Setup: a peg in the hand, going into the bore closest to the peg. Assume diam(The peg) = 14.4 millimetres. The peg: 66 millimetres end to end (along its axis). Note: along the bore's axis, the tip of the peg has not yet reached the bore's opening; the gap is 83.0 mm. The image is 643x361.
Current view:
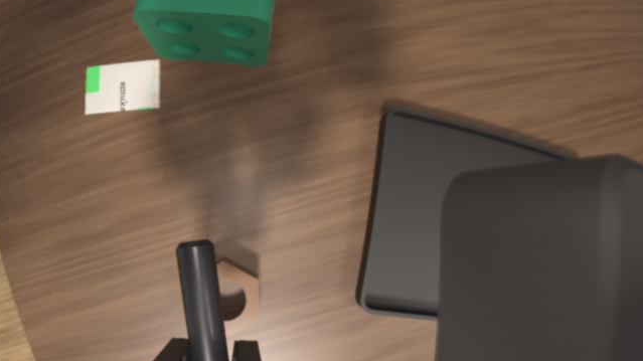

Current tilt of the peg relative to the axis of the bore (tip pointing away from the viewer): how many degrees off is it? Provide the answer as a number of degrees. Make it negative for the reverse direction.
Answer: +4
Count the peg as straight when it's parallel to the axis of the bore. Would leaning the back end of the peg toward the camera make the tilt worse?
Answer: Yes
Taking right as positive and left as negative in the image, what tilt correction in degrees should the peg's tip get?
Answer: 14°
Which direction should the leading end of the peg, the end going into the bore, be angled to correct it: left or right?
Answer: right
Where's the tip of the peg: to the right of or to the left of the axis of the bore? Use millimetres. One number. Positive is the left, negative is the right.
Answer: +5.6
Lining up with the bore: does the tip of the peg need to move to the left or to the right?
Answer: right
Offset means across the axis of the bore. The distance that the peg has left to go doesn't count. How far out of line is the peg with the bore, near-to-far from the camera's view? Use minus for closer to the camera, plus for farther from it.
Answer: -2.0 mm
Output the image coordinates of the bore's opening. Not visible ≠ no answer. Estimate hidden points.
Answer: (236, 30)
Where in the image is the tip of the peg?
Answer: (194, 240)
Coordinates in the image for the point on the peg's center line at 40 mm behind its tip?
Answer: (208, 345)
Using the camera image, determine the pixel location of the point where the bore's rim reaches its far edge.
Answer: (235, 37)
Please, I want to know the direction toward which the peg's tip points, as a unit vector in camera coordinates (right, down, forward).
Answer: [-0.12, -0.99, -0.04]
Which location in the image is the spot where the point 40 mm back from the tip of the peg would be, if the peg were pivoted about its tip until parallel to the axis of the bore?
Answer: (182, 343)
